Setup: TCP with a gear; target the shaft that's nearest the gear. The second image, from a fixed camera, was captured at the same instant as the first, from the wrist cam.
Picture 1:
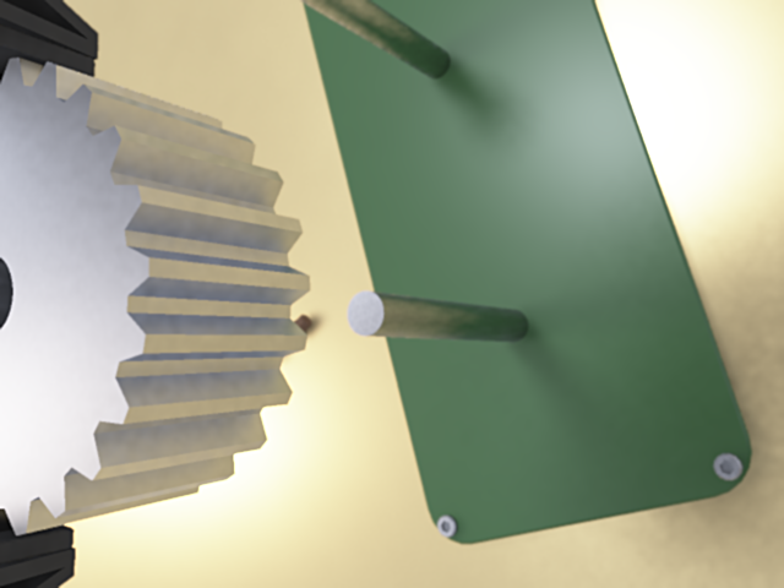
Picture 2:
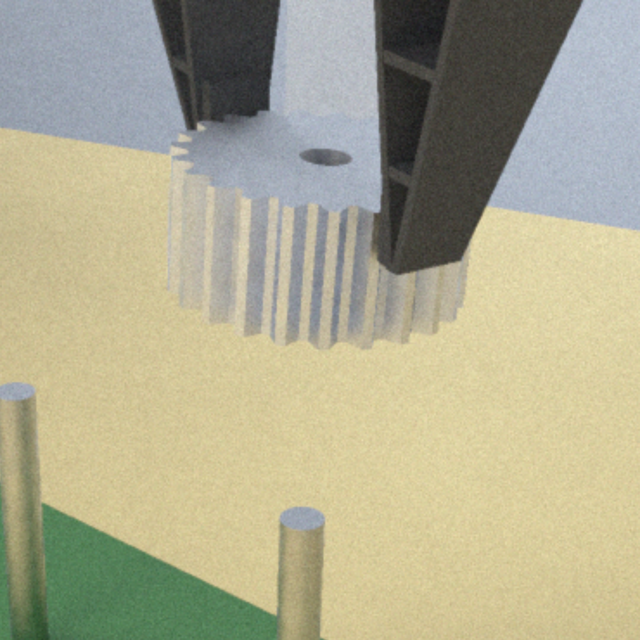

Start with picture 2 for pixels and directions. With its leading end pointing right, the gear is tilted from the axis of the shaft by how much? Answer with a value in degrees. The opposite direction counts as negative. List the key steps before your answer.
Leading end at (316, 286)
20 mm back along its center line: (325, 167)
If it were straight, that would be at (320, 167)
The difference has a component of 4.9 px right
At about 6.43 px/mm, that's 4.9 / 6.43 = 0.8 mm
Its tail end leans asin(0.8 / 20) = 2° that way, so its leading end points left
Answer: -2

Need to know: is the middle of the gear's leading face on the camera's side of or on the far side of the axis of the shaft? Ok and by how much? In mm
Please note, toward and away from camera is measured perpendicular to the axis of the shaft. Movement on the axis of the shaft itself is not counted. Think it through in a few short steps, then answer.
Picture 2: leading end at (316, 286), shaft at (302, 518)
Picture 1: leading end at (160, 303), shaft at (365, 313)
Let g be the gap along the axis, d the offset away from picture 2's camera, and s the offset to the right in picture 2
s ≈ 1.0 mm
In picture 2 it looks 37.5 mm out along the axis: 0.85 g + 0.52 d = 37.5
In picture 1 it looks 0.9 mm across the axis (down is positive): -0.87 d + 0.5 s = 0.9
Solving: g = 44.4 mm, d = -0.5 mm
Answer: Camera's side, 0.5 mm

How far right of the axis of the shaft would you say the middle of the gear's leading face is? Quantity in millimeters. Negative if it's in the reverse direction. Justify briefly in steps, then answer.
Leading end at (316, 286), shaft at (302, 518)
Gap along the axis ≈ 44.2 mm
Pushed straight on, it lands at (307, 519)
Its miss has a component of 5.6 px right
Scale that way ≈ 5.74 px/mm
Offset = 5.6 / 5.74 = 1.0 mm
Answer: 1.0
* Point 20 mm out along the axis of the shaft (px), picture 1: (287, 306)
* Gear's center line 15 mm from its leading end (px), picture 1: (51, 297)
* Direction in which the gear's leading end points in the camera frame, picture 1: [0.53, 0.04, 0.85]
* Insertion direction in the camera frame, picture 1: [0.56, 0.06, 0.83]
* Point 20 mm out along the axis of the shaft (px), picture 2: (305, 416)
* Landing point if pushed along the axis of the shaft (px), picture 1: (367, 318)
